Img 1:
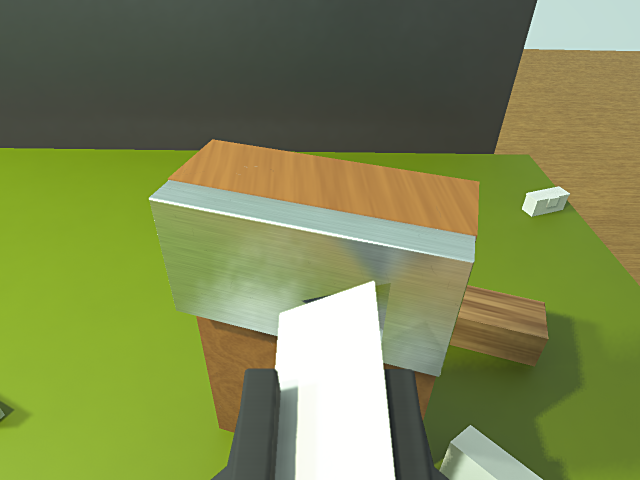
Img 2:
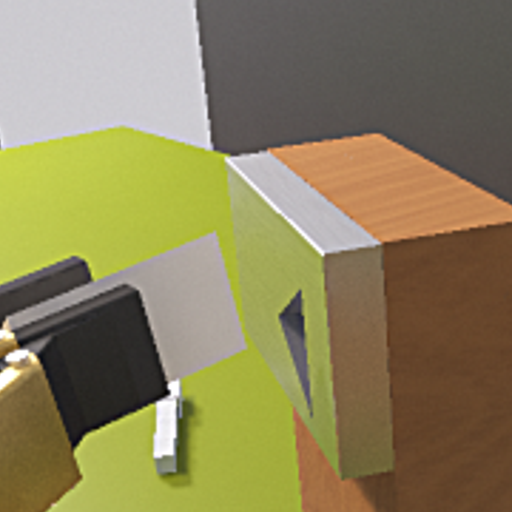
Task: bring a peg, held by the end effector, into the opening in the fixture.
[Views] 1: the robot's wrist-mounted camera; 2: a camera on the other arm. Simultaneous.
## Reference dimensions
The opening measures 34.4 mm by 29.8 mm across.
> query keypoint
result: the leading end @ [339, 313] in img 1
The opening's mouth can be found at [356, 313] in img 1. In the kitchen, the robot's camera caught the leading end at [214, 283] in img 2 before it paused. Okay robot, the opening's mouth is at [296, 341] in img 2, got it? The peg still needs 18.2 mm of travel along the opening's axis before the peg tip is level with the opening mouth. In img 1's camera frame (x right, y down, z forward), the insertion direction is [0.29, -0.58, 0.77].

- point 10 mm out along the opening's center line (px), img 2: [257, 348]

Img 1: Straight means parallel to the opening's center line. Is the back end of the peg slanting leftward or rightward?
It slants rightward.

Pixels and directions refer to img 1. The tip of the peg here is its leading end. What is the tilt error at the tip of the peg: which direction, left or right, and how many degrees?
Left, 18°
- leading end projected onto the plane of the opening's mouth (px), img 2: [288, 271]
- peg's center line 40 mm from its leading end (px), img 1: [344, 459]

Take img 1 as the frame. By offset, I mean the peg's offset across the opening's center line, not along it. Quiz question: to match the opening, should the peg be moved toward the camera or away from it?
Away from it

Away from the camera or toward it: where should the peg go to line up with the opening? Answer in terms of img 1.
Away from it
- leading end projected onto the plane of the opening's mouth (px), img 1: [354, 273]
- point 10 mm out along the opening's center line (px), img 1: [349, 335]

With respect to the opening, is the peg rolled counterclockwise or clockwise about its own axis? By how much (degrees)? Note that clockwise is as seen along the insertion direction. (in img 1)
0°

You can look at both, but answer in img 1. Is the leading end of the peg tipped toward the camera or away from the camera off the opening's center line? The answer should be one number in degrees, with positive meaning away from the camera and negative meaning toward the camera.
-6

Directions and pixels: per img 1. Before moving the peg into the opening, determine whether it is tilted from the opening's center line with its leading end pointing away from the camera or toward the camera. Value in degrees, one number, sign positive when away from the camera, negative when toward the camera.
-6
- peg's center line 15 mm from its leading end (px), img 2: [159, 307]
